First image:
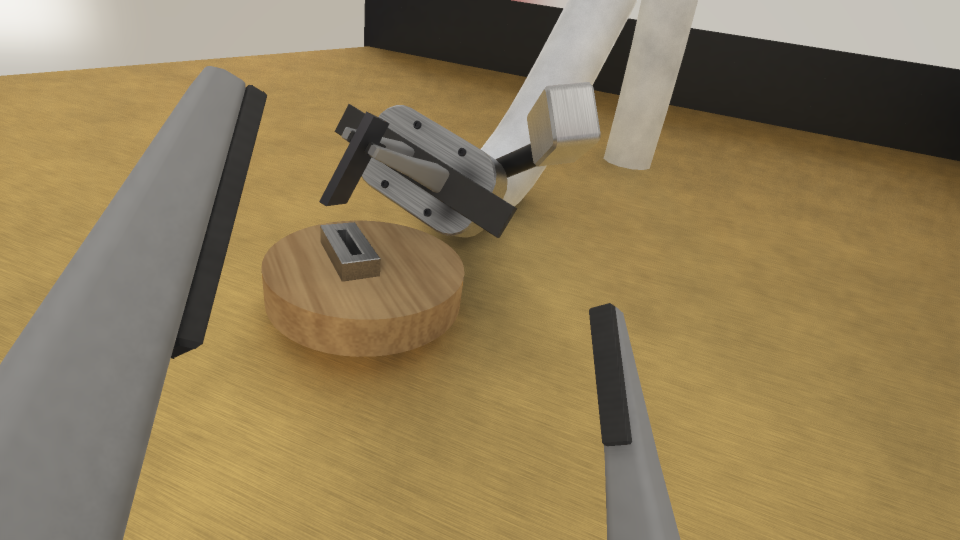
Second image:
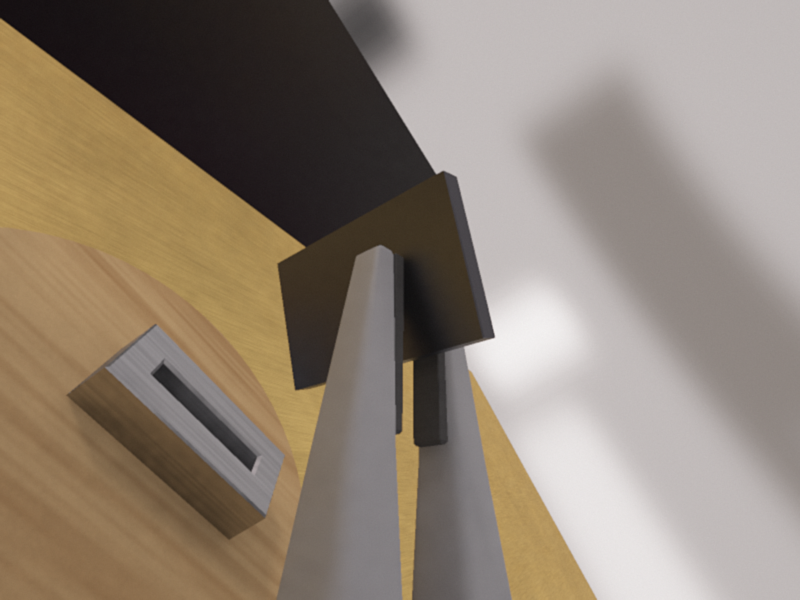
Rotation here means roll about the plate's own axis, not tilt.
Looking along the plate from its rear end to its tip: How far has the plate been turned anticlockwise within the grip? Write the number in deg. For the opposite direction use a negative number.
17
